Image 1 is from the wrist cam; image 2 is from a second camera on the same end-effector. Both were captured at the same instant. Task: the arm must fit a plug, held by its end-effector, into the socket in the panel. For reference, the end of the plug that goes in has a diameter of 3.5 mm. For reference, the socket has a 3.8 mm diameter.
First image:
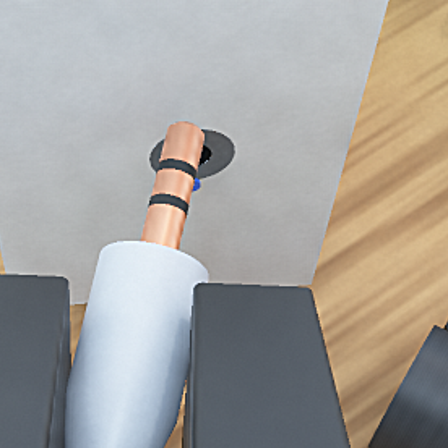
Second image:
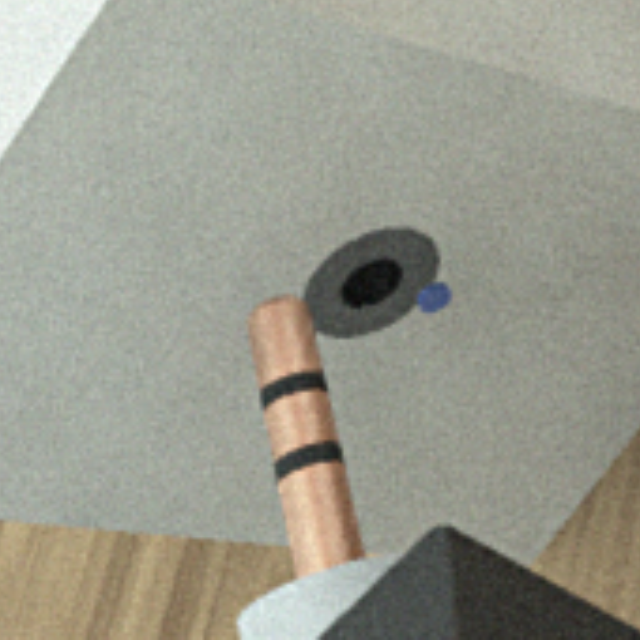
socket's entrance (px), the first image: (192, 155)
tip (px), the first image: (187, 128)
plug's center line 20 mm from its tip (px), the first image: (139, 329)
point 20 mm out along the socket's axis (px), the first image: (216, 338)
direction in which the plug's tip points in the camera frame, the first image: [0.21, -0.94, 0.28]
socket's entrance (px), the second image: (371, 283)
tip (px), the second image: (275, 304)
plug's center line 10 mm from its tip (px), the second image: (317, 503)
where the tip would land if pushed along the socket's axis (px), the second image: (264, 276)
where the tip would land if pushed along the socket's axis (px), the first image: (184, 111)
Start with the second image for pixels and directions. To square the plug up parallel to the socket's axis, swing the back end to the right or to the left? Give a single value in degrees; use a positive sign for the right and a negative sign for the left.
9.1
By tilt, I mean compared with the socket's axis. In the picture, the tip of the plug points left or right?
right
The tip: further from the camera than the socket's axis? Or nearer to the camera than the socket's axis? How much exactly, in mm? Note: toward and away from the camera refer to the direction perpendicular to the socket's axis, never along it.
nearer, 4.7 mm
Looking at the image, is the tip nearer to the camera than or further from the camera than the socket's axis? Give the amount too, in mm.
nearer, 4.7 mm
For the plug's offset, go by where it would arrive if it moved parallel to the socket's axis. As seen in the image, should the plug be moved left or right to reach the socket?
Right
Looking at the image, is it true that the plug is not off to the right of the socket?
Yes
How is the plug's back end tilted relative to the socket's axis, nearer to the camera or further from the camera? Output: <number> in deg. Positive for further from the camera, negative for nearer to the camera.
16.9
